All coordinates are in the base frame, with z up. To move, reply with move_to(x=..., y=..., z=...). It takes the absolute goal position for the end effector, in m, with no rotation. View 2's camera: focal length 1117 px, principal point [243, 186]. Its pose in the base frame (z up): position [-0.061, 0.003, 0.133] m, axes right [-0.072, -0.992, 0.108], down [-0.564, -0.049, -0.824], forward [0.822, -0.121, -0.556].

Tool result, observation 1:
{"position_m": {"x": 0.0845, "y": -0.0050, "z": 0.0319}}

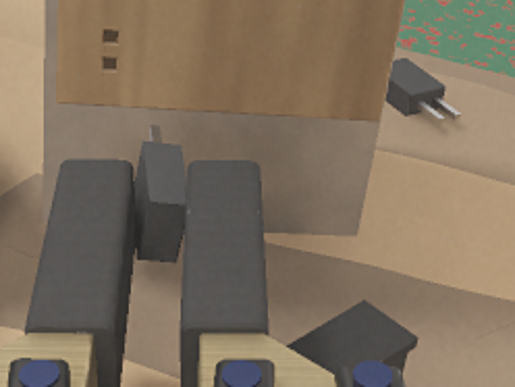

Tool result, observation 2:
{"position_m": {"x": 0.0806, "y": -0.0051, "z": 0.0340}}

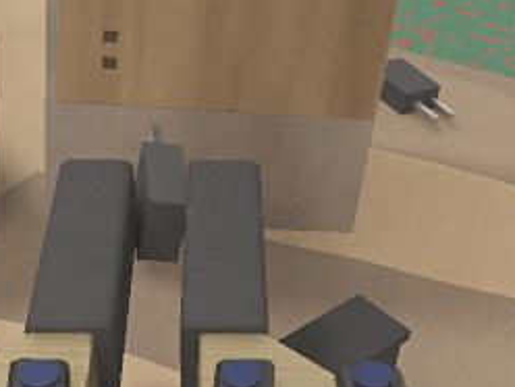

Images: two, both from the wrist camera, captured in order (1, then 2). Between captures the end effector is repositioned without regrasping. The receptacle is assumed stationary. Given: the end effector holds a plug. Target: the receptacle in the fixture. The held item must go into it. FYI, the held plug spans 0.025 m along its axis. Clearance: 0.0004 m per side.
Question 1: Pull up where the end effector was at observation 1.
{"x": 0.0845, "y": -0.0050, "z": 0.0319}
